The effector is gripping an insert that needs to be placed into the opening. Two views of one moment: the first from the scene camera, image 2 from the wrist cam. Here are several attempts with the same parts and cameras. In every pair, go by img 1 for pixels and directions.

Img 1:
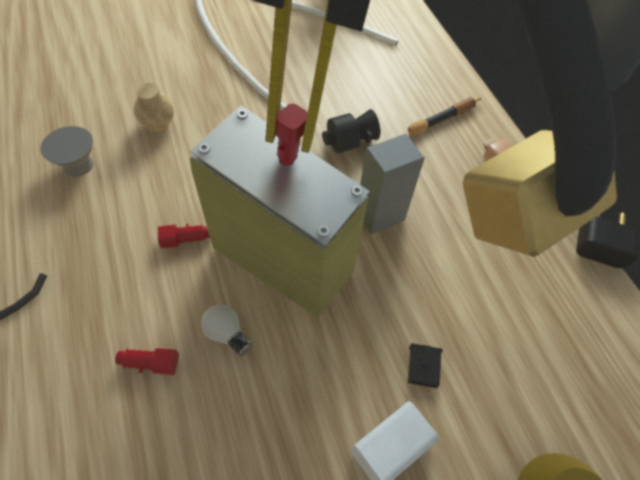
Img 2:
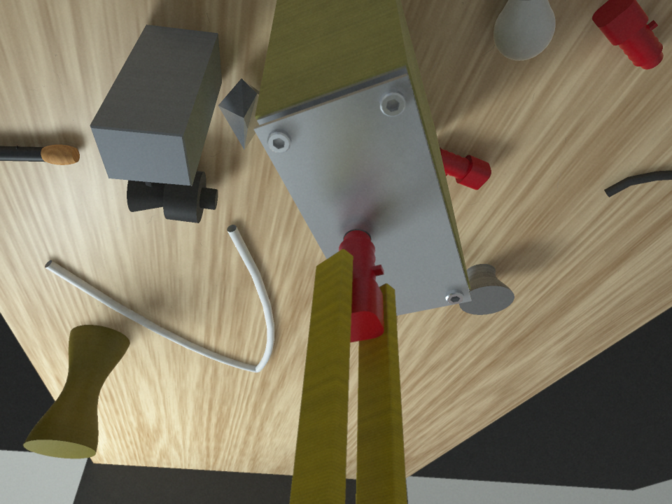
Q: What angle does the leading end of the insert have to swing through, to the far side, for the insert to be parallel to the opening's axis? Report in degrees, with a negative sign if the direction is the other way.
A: 0.0
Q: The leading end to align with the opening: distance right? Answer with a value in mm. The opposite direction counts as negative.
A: 0.0

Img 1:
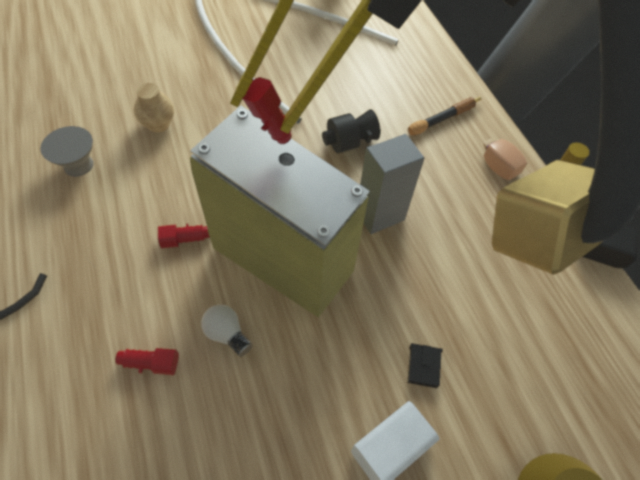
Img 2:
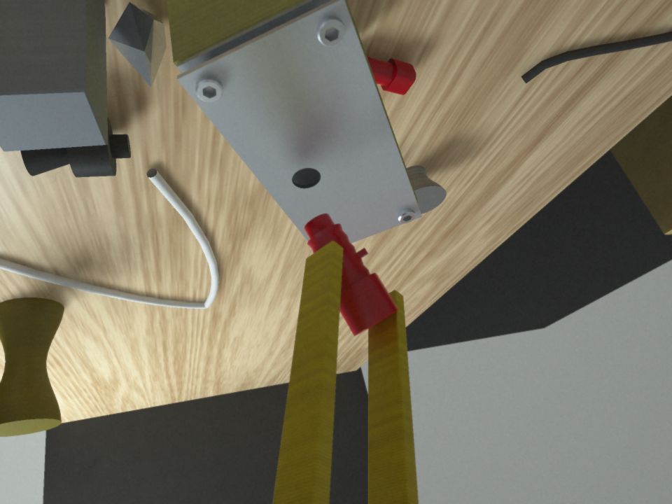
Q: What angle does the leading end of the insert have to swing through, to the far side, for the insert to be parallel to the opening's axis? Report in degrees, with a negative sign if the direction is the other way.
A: 1.3
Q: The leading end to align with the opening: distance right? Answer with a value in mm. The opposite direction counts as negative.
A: 2.8

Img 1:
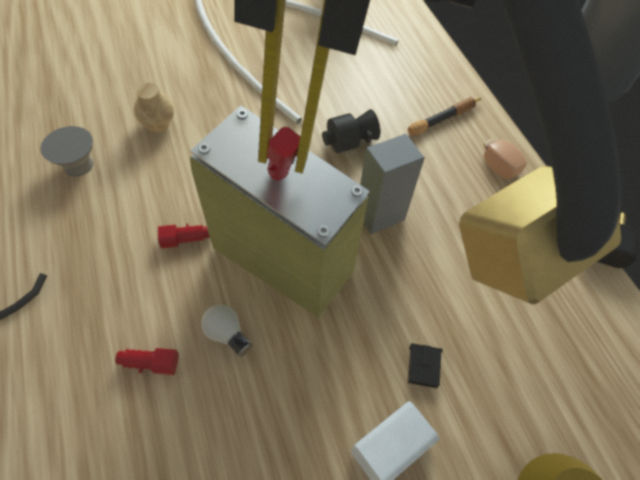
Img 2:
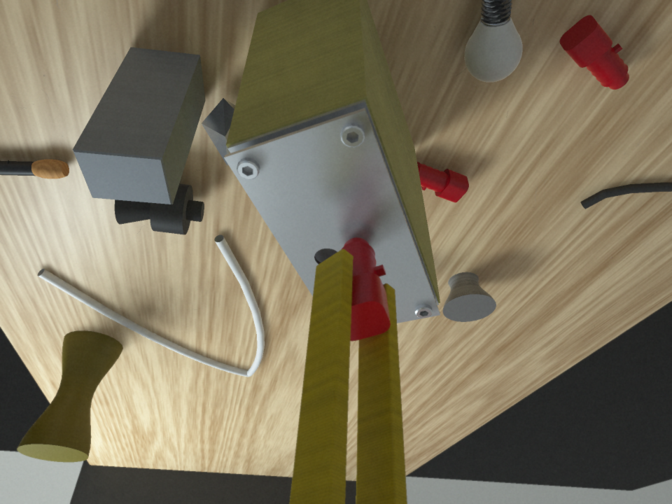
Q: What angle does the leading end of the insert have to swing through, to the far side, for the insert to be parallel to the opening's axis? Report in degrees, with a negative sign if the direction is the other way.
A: -9.2
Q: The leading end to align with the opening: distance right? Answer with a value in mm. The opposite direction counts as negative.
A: 4.2
